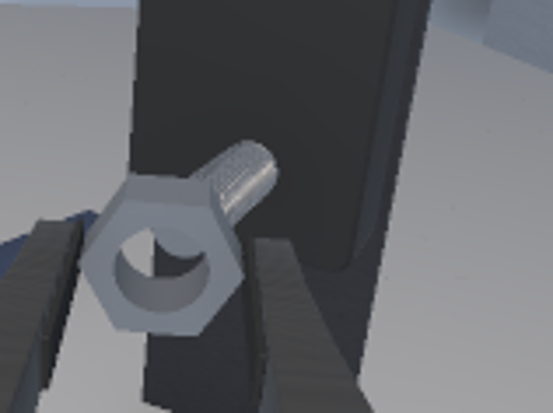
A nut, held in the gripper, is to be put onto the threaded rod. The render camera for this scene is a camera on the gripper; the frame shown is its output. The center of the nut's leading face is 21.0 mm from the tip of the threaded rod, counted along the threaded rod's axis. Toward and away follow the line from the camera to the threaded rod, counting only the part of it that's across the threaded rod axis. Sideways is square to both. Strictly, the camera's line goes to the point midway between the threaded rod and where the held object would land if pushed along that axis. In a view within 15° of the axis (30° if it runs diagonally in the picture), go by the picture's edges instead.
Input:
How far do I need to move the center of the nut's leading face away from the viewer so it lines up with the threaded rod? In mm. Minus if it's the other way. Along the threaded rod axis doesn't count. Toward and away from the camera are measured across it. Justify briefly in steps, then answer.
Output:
Leading end at [164, 239], threaded rod at [179, 226]
Gap along the axis ≈ 21.0 mm
Pushed straight on, it lands at [219, 194]
Its miss has a component of 51.2 px toward the viewer
Scale that way ≈ 5.22 px/mm
Offset = 51.2 / 5.22 = 9.8 mm
Answer: 9.8
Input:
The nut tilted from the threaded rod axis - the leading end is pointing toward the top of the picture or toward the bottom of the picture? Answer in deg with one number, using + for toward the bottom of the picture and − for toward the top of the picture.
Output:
-17
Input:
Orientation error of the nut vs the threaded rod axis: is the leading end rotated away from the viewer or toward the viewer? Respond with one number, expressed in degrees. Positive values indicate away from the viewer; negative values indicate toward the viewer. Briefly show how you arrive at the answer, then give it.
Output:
Leading end at [164, 239]
10 mm back along its center line: [161, 270]
If it were straight, that would be at [132, 265]
The difference has a component of 16.0 px toward the viewer
At about 6.15 px/mm, that's 16.0 / 6.15 = 2.6 mm
Its rear end leans asin(2.6 / 10) = 15° that way, so its leading end points away from the viewer
Answer: 15
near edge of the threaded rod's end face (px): [202, 208]
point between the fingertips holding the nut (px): [163, 247]
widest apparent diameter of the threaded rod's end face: 68 px
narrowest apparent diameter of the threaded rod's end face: 58 px
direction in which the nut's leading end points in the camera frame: [-0.01, -0.41, 0.91]
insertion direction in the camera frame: [0.39, -0.34, 0.86]
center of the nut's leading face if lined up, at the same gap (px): [121, 274]
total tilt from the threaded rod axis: 23°
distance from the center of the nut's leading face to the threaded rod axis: 9.8 mm
